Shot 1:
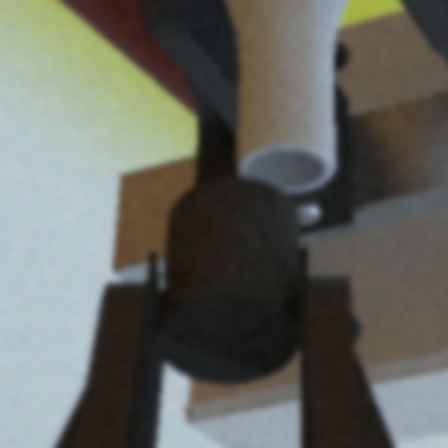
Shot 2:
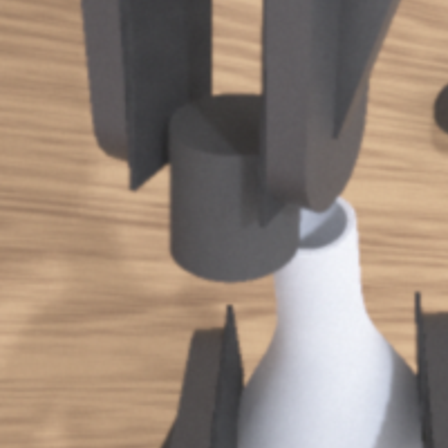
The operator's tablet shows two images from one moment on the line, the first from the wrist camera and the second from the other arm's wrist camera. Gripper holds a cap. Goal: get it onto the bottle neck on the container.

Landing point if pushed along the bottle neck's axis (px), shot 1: (234, 205)
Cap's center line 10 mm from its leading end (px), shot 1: (231, 297)
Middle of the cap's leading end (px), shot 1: (234, 220)
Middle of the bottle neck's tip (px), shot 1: (286, 169)
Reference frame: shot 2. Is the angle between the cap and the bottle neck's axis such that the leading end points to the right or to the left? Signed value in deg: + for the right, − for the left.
-8
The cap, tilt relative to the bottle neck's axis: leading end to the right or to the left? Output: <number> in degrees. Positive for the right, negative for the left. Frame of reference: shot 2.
-8
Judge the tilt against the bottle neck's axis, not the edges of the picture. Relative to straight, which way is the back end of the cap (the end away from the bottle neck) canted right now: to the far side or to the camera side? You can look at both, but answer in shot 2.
Far side
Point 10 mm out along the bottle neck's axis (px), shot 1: (285, 259)
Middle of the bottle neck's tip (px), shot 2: (311, 222)
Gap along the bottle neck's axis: 0.18 cm
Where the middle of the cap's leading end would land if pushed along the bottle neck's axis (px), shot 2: (236, 256)
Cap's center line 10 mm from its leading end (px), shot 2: (237, 164)
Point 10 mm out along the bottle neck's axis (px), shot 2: (305, 157)
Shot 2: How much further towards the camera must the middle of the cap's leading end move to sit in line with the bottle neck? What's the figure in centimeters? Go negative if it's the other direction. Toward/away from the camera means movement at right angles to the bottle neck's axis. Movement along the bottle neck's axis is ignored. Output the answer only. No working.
-0.31
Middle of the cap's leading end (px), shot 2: (235, 244)
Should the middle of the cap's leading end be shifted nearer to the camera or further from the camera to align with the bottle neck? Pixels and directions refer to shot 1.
Nearer
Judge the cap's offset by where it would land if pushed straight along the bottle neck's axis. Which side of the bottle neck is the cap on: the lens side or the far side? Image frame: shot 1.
the far side
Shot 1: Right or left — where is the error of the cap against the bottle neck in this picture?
Left
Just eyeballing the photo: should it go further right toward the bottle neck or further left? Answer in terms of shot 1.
It should go further right.
